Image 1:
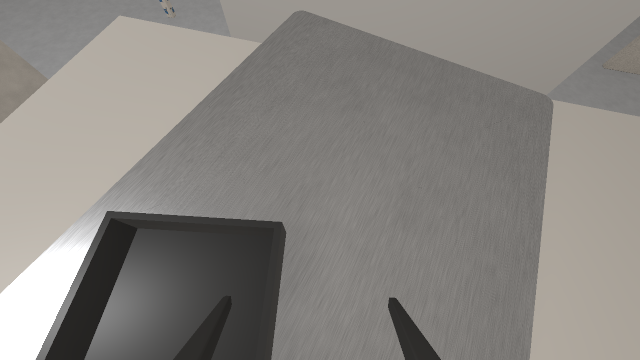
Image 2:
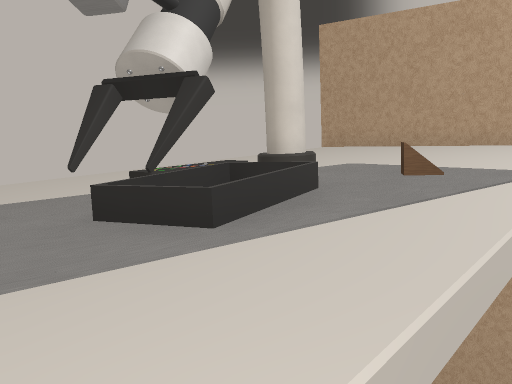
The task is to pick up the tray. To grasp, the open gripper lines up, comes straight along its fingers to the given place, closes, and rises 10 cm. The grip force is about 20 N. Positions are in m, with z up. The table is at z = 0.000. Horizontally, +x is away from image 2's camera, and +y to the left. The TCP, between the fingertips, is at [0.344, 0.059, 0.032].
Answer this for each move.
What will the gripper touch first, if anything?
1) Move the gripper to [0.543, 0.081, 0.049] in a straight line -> Nothing
